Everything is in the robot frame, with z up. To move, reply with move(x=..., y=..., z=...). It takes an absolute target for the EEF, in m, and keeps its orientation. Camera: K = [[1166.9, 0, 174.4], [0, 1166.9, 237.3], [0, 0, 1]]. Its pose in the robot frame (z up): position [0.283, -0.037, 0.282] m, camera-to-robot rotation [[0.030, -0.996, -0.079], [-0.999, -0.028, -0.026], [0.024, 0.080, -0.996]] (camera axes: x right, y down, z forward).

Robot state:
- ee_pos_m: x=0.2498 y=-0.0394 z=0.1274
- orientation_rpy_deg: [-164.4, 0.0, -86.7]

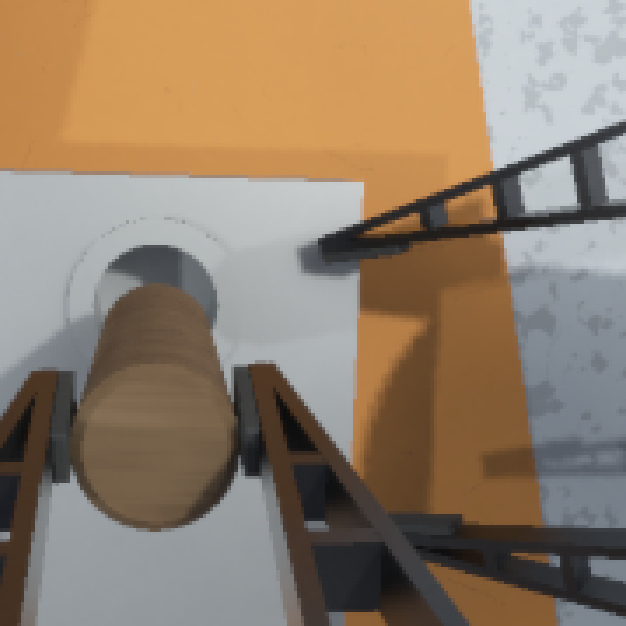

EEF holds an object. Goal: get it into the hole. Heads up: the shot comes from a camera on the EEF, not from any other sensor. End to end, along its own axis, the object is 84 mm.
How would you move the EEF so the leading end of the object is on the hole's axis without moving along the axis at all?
move(x=0.2523, y=-0.0394, z=0.1274)
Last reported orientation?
[-164.4, 0.0, -86.7]
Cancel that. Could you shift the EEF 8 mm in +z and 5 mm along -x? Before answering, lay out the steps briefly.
Now at x=0.2498 y=-0.0394 z=0.1274
Move by x=-0.0050 y=0.0000 z=0.0080
x: 0.2498 - 0.0050 = 0.2448
y: -0.0394 + 0.0000 = -0.0394
z: 0.1274 + 0.0080 = 0.1354
Answer: move(x=0.2448, y=-0.0394, z=0.1354)
